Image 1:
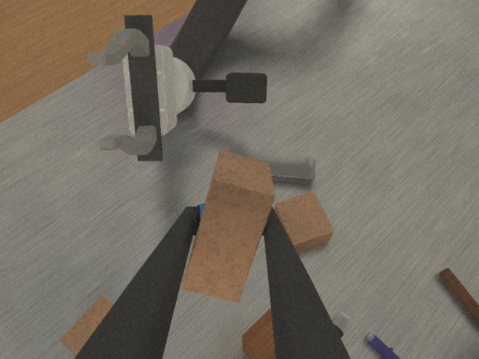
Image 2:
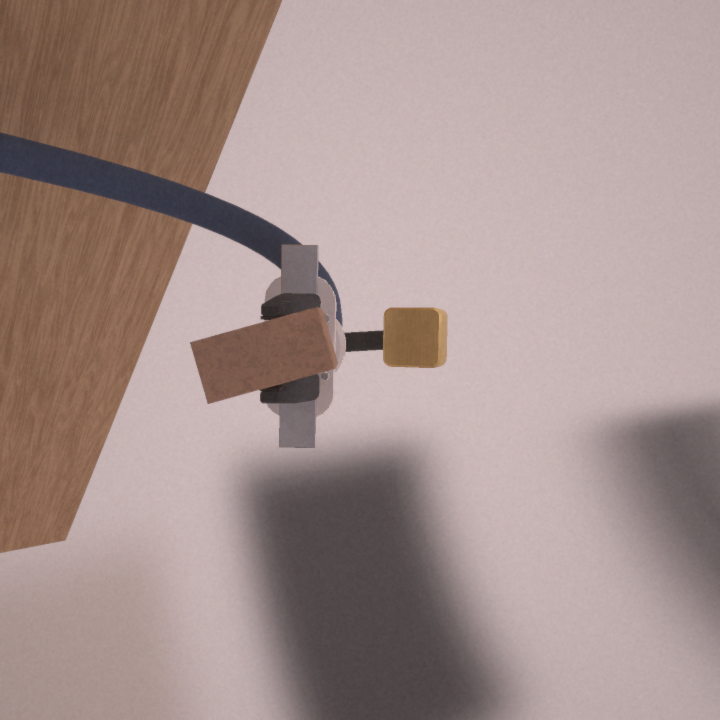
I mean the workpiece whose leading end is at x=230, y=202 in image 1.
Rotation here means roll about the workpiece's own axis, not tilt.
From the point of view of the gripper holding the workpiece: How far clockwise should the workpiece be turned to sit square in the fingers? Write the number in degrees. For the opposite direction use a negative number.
-16.6
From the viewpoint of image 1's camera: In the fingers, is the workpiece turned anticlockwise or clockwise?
Clockwise
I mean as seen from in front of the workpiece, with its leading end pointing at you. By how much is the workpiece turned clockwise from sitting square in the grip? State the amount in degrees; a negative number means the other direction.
-16.6
